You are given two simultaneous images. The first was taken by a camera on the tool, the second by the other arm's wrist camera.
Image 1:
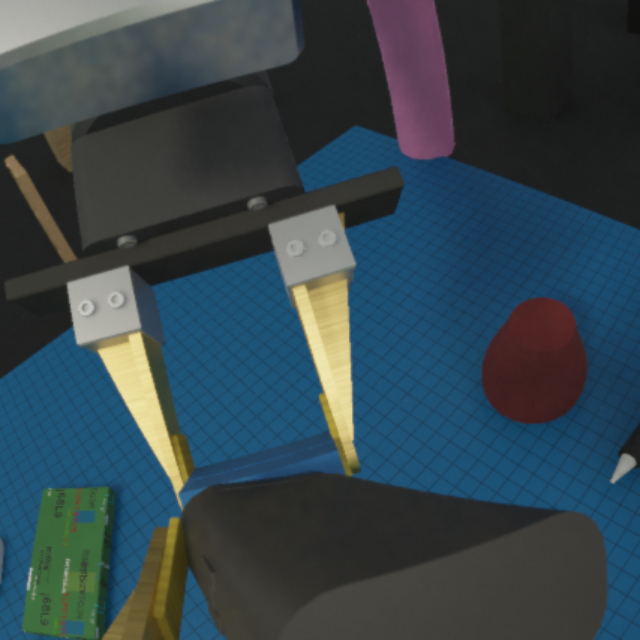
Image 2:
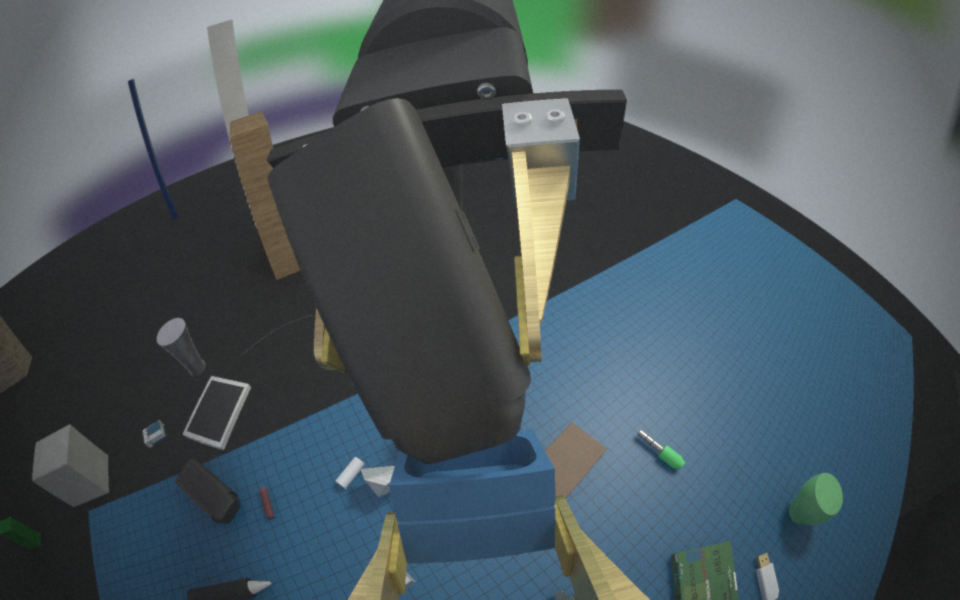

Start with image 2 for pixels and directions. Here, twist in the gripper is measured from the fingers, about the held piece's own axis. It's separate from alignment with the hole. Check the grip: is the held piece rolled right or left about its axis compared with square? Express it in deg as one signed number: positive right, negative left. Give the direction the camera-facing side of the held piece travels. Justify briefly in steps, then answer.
Across its tip, its midline runs from (424, 450) to (520, 421)
Square in the fingers, that would run from (424, 449) to (520, 421)
So it's rolled about 1° right
Answer: 1
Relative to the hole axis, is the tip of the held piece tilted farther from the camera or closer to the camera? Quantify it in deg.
Farther, 3°
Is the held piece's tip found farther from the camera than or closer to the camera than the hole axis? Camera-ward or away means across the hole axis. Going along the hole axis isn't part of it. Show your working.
Image 2: tip at (470, 437), hole at (469, 455)
Image 1: tip at (264, 518), hole at (274, 523)
Let g be the gap along the axis, d the offset away from image 2's camera, and s the offset to the right in image 2
s ≈ 0.6 mm
In image 2 it looks 4.1 mm out along the axis: 0.89 g + 0.45 d = 4.1
In image 1 it looks -0.8 mm out along the axis: 0.34 g + 0.88 d + 0.33 s = -0.8
Solving: g = 6.4 mm, d = -3.6 mm
Answer: Closer
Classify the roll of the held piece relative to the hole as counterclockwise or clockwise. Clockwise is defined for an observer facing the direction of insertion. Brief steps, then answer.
Across its tip, its midline runs from (424, 450) to (520, 421)
Matched to the hole, that would run from (422, 456) to (519, 416)
So it's rolled about 12° clockwise
Answer: Clockwise
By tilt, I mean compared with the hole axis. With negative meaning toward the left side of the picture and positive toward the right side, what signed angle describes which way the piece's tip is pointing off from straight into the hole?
+19°
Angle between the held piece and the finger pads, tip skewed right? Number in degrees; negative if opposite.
18
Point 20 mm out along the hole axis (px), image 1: (271, 560)
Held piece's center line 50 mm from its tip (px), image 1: (376, 588)
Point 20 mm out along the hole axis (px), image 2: (461, 375)
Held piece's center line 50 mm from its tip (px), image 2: (372, 225)
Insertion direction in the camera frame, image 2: [0.09, 1.00, 0.05]
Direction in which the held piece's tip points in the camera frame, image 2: [0.40, 0.91, 0.12]
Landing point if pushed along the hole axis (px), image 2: (473, 462)
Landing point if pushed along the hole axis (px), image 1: (265, 509)
